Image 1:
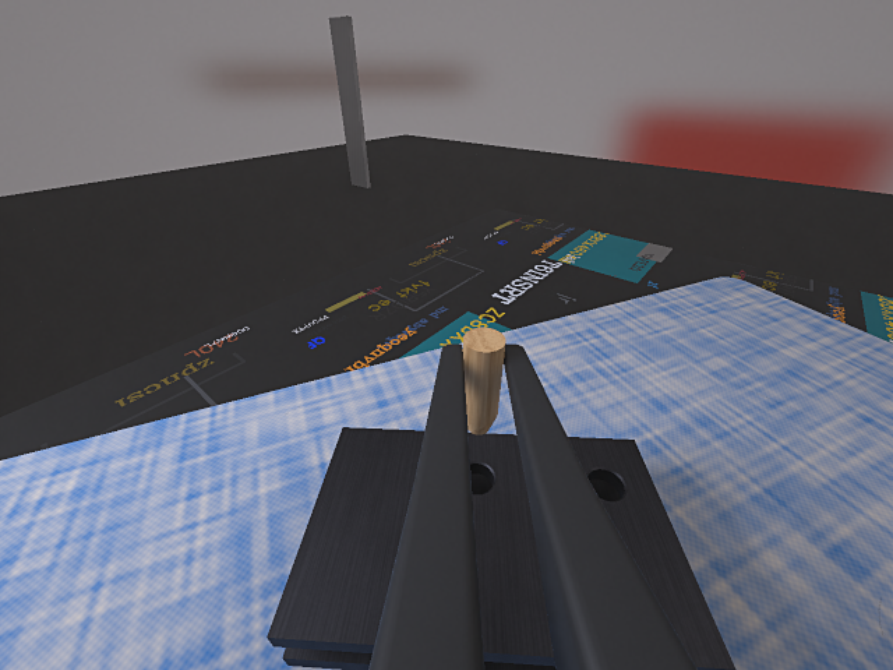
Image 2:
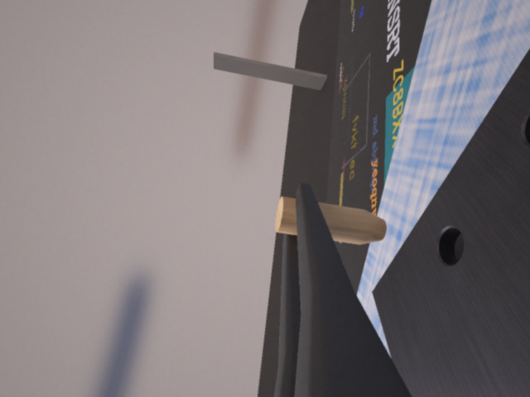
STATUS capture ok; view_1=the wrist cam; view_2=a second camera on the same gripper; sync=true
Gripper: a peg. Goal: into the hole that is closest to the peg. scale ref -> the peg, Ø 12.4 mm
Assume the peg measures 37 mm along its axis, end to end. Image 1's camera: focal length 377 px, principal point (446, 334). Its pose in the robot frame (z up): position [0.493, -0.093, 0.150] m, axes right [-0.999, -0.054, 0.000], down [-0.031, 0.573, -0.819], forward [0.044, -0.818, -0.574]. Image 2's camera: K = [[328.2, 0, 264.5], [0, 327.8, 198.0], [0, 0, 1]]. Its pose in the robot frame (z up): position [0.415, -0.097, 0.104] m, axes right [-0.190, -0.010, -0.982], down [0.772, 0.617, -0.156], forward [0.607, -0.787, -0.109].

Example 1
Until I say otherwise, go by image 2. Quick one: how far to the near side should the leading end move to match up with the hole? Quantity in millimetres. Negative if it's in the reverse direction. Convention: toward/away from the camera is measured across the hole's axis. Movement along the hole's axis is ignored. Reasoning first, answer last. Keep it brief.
Image 2: leading end at (381, 230), hole at (449, 245)
Image 1: leading end at (478, 426), hole at (476, 477)
Let g be the gap along the axis, d the offset away from image 2's camera, and s the offset downward in image 2
s ≈ -1.9 mm
In image 2 it looks 21.5 mm out along the axis: 0.81 g + 0.59 d + 0.01 s = 21.5
In image 1 it looks -0.8 mm across the axis (right is positive): -0.71 d - 0.71 s = -0.8
Solving: g = 24.4 mm, d = 3.0 mm
So: +3.0
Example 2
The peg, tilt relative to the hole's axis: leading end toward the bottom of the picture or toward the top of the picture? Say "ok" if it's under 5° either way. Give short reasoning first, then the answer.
Leading end at (381, 230)
30 mm back along its center line: (299, 217)
If it were straight, that would be at (299, 217)
The difference has a component of 0.0 px toward the bottom of the picture
At about 2.88 px/mm, that's 0.0 / 2.88 = 0.0 mm
Its back end leans asin(0.0 / 30) = 0° that way
So: ok
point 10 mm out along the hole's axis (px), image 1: (477, 460)
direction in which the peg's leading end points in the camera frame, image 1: [0.00, 0.82, 0.57]
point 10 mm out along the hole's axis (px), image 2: (423, 241)
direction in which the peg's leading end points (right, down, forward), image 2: [0.98, 0.16, 0.11]
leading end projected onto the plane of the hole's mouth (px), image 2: (444, 239)
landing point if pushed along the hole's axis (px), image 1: (475, 469)
